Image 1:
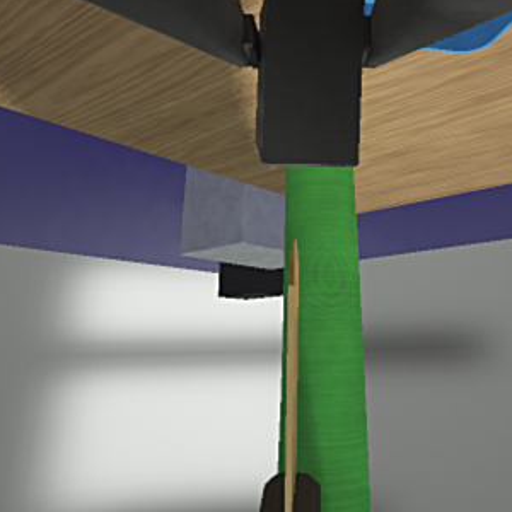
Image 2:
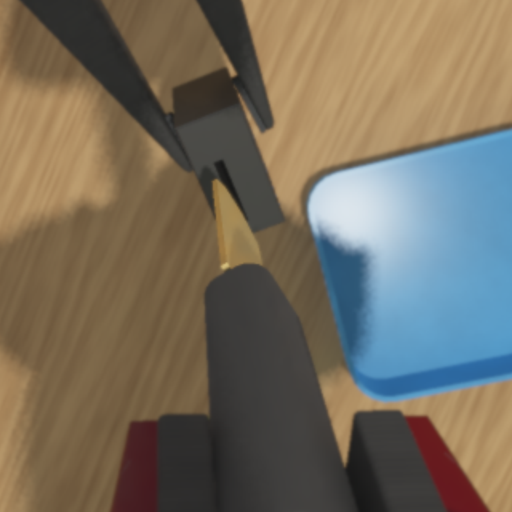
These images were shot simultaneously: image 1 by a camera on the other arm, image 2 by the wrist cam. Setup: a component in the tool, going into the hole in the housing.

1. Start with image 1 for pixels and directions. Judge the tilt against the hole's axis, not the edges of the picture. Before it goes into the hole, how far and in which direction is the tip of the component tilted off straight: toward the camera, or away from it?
8° away from the camera

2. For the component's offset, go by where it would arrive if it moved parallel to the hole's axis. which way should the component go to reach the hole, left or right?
left

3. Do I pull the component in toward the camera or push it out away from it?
Push it out away from the camera, 8 mm.

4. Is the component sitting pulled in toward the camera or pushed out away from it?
Pulled in toward the camera, 8 mm.

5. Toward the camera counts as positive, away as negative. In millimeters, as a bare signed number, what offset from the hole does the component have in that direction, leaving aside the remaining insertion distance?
8
